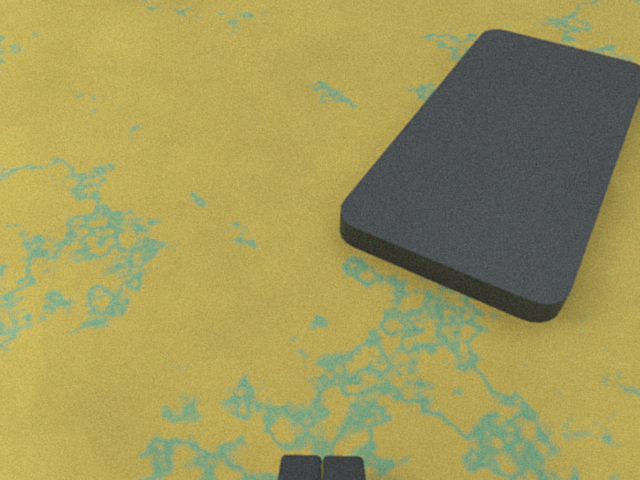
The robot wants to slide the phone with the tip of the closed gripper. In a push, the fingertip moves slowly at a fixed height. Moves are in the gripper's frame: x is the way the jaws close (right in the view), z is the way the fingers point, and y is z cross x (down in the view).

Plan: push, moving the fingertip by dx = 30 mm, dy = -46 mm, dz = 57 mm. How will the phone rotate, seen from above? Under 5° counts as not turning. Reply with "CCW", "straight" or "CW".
straight
